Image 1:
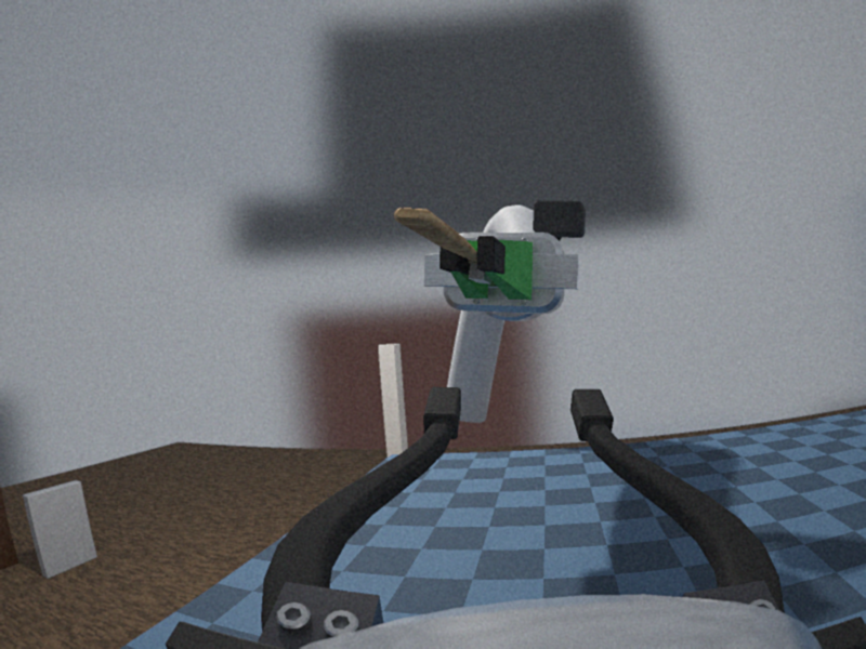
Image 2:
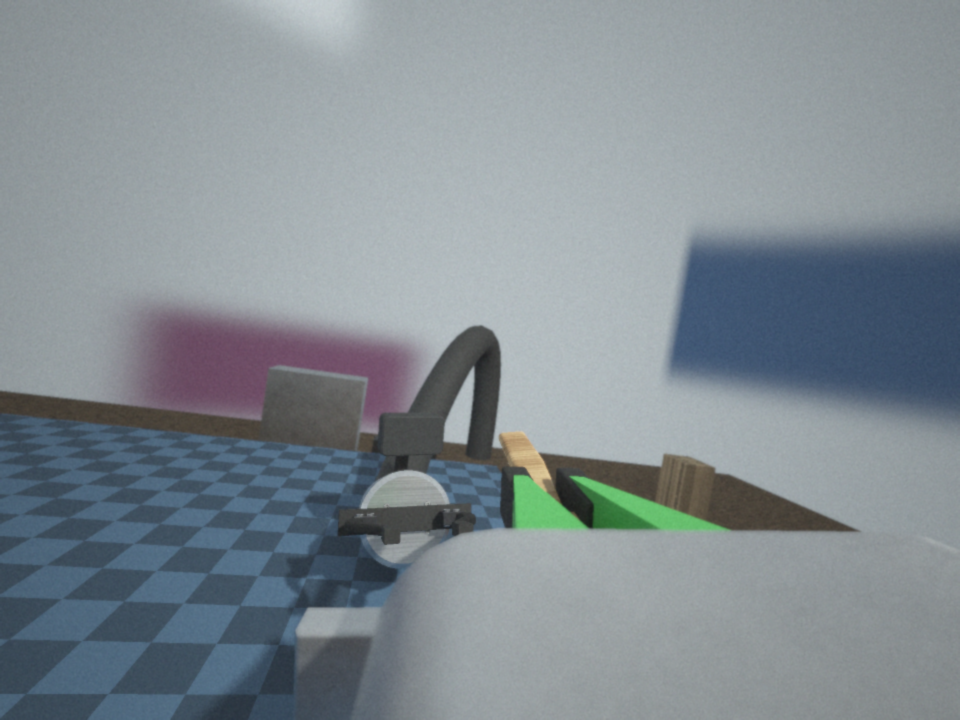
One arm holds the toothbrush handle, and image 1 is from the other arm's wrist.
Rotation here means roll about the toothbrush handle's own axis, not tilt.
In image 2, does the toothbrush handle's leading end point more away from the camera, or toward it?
Away

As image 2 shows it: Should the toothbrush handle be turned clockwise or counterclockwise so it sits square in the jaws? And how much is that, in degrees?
6° clockwise

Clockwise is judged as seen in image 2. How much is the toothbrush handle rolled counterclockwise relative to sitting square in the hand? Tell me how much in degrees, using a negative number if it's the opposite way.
6

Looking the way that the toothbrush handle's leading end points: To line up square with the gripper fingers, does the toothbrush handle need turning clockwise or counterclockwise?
Clockwise

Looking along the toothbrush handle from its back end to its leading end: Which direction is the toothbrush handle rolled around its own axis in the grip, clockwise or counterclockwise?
Counterclockwise

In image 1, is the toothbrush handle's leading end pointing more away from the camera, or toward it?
Toward
